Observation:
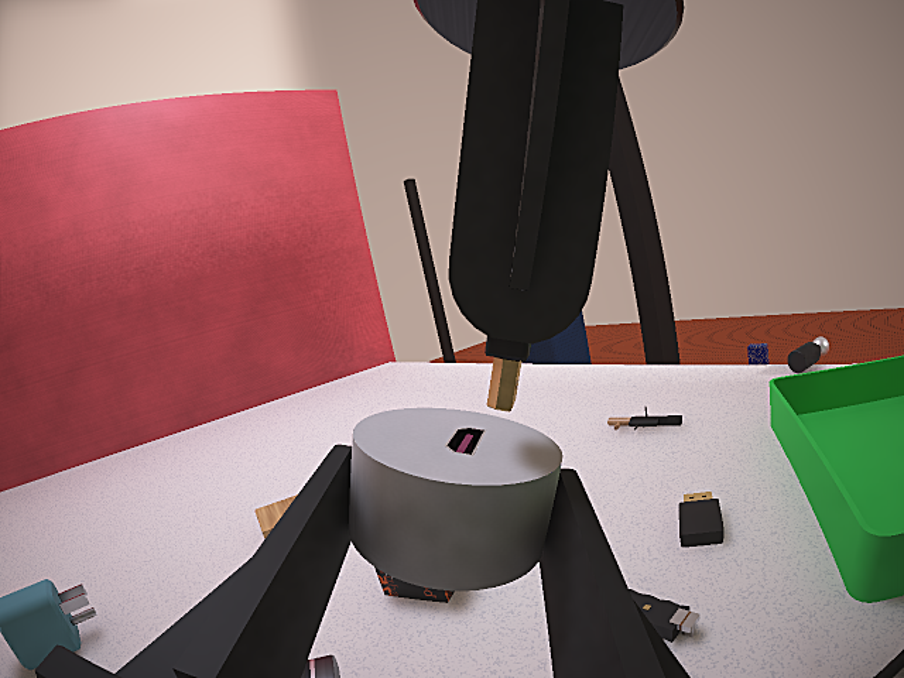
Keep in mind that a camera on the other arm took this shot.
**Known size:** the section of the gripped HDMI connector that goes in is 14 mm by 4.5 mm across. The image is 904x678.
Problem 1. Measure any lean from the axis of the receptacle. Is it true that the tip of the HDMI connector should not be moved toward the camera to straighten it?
Yes
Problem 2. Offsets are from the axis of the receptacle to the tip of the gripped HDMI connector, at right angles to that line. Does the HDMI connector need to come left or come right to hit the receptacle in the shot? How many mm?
Left, 5.8 mm
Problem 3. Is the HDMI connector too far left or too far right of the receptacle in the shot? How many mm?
Right, 5.8 mm
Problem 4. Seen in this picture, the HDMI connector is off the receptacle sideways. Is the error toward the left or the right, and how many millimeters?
Toward the right, 5.8 mm
